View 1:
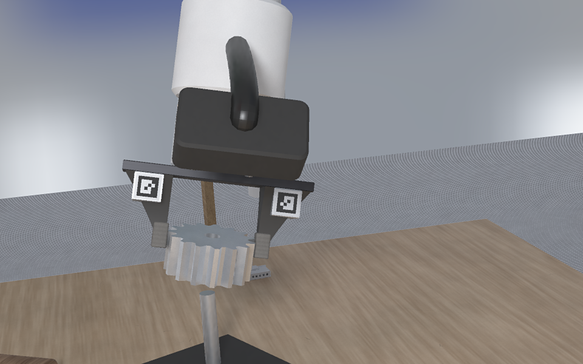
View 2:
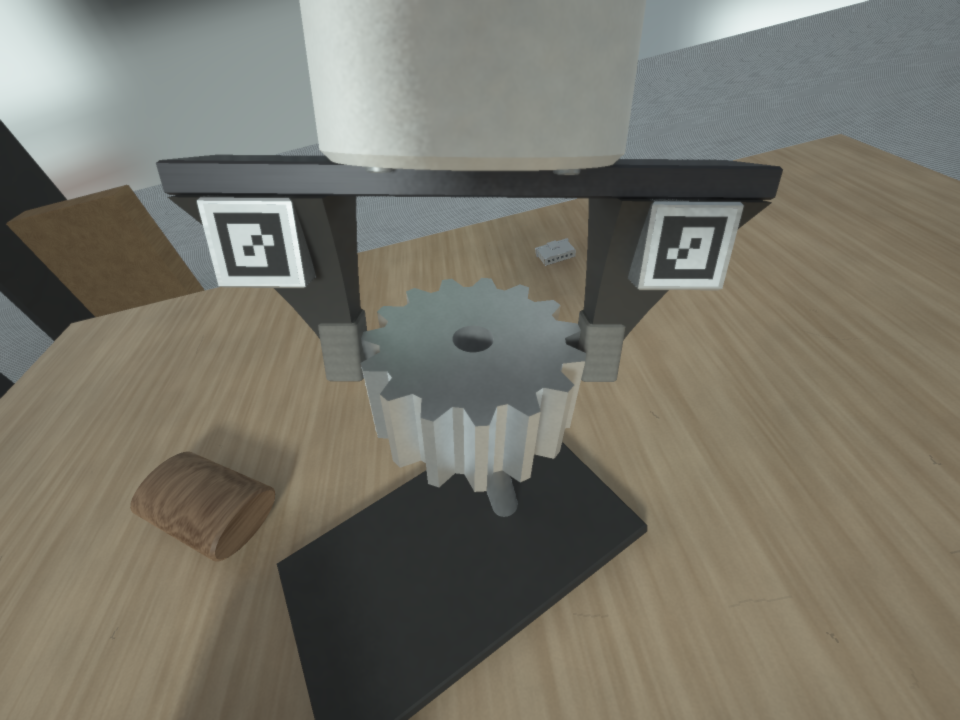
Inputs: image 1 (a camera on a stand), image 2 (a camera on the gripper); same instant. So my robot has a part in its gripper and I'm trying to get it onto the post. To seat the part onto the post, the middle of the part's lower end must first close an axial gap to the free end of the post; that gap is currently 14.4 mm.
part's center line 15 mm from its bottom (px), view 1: [210, 249]
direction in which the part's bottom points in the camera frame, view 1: [-0.15, 0.97, 0.21]
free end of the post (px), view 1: [207, 292]
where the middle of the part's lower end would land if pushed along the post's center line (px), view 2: [483, 437]
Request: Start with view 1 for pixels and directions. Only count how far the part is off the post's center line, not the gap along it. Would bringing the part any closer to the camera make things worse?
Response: Yes
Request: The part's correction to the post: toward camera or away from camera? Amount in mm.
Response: Away from camera, 5 mm.
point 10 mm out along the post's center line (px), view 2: [472, 403]
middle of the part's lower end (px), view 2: [472, 405]
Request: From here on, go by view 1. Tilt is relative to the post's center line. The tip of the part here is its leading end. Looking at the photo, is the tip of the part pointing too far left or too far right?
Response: It's pointing too far left.
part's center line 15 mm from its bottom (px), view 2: [473, 365]
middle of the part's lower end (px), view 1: [207, 273]
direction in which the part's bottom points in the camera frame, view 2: [-0.01, 0.73, 0.68]
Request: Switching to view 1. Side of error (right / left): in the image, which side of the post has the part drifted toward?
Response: Right
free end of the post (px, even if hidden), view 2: [479, 425]
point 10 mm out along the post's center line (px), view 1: [205, 277]
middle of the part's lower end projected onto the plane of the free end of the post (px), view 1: [209, 295]
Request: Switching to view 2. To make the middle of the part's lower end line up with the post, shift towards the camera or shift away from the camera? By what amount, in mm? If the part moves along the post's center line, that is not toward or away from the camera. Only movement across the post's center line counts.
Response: 5 mm away
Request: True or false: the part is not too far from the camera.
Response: True
